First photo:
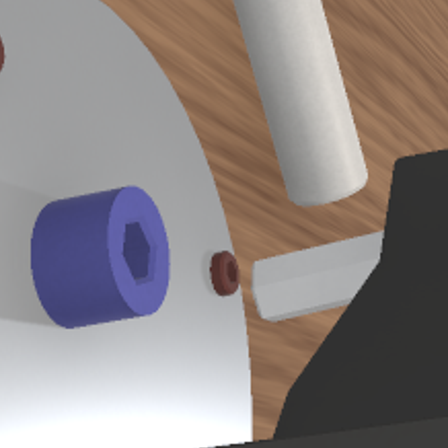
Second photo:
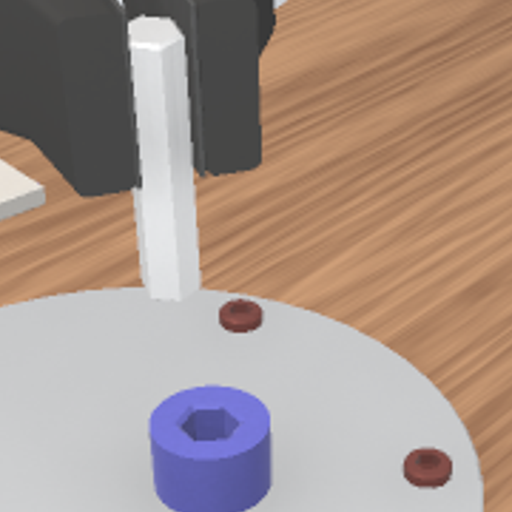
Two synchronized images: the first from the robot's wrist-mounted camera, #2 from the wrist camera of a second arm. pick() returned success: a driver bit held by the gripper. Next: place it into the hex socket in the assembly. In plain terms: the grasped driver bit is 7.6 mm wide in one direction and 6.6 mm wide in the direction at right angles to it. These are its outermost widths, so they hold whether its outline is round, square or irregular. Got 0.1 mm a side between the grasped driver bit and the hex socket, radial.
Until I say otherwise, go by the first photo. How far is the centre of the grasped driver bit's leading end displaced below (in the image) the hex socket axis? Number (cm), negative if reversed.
0.74
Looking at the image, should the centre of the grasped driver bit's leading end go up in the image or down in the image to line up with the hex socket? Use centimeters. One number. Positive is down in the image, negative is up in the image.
-0.74
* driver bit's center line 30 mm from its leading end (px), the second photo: [154, 81]
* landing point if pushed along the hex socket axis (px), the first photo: [131, 315]
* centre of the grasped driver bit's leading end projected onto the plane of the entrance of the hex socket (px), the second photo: [179, 388]
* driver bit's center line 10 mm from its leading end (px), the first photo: [343, 273]
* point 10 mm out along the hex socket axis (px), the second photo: [206, 359]
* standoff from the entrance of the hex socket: 1.63 cm
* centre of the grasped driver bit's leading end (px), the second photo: [171, 286]
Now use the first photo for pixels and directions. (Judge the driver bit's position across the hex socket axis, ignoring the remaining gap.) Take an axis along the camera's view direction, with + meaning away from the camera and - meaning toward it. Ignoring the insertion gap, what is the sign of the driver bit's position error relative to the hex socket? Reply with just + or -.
-
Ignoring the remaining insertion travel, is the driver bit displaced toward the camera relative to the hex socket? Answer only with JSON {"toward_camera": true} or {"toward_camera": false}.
{"toward_camera": true}
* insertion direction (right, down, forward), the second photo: [-0.07, 0.79, 0.61]
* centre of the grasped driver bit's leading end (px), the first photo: [260, 292]
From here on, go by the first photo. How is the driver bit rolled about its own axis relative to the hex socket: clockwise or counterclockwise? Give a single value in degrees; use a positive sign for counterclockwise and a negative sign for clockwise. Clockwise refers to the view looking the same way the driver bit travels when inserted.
-14.1
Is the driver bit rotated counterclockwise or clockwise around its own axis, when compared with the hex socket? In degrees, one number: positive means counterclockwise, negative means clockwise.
-14.1
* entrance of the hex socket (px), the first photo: [140, 250]
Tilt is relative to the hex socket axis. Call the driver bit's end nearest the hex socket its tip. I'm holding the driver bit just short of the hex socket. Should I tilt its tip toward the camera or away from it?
Away from the camera.
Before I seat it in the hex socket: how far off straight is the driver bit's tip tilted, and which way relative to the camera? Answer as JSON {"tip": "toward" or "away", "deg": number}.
{"tip": "toward", "deg": 5.4}
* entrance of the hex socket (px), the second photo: [210, 421]
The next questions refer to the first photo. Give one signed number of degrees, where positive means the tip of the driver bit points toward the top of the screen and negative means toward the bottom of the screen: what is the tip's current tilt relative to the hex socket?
-3.1
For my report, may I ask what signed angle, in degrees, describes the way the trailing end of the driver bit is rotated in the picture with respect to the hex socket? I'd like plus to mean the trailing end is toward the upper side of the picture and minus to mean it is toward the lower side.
+3.1°
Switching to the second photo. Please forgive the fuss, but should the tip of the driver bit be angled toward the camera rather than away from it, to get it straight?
Yes
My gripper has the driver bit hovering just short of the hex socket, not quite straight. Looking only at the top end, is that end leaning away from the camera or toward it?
Toward the camera.
